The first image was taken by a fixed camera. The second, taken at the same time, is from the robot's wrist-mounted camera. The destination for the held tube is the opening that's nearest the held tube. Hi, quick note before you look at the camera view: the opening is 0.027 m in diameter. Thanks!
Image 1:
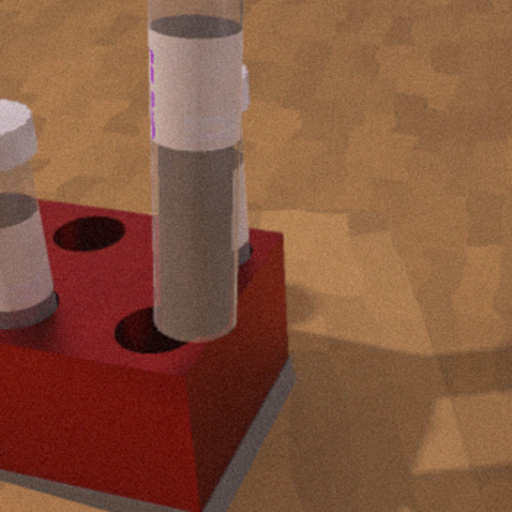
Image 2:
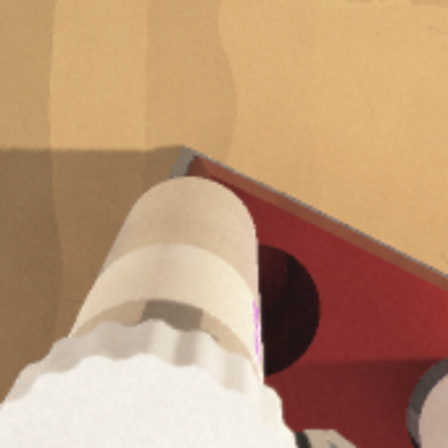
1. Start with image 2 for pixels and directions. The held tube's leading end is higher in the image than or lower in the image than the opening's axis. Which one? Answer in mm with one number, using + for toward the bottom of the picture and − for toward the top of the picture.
-15.5
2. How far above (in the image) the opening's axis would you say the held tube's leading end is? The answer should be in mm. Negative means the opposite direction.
15.5
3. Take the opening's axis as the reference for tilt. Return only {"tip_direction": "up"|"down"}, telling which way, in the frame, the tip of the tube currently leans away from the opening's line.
{"tip_direction": "up"}
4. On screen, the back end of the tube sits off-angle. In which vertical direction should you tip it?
Up
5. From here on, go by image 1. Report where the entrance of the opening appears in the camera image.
(156, 329)
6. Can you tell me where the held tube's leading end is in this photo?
(195, 323)
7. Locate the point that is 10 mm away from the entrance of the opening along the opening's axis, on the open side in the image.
(152, 303)
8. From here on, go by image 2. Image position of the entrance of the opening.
(252, 311)
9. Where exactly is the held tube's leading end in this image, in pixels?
(189, 241)
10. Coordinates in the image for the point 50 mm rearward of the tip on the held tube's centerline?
(174, 312)
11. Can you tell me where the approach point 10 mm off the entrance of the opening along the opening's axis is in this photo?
(257, 321)
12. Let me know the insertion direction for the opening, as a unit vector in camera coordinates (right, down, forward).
[-0.07, -0.26, 0.96]
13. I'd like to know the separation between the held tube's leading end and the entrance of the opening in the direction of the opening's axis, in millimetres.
11.3 mm
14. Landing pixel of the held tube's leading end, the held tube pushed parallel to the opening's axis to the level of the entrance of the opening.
(186, 233)
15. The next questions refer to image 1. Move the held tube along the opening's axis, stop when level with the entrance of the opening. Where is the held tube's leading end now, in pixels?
(198, 353)
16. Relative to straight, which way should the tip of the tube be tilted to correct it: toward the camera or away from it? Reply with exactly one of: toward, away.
away
